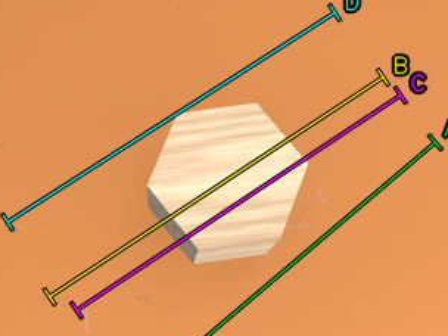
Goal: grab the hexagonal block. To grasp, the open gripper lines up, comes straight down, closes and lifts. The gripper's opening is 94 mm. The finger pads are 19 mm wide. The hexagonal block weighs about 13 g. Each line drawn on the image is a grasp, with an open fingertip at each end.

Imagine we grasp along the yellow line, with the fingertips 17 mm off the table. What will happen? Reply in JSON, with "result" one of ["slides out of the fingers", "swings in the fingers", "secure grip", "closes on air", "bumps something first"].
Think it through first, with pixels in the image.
Open fingertips: (49, 296) and (383, 77)
Way in: clear.
The fingers overlap it by 8 mm from their tips.
Width at the pads: 32 mm
Once gripped, the pads press on it head-on.
Weight: about 13 g
Center of mass: (223, 186), 0 mm horizontally from the middle of where it's gripped
The pads can hold that.
Answer: {"result": "secure grip"}
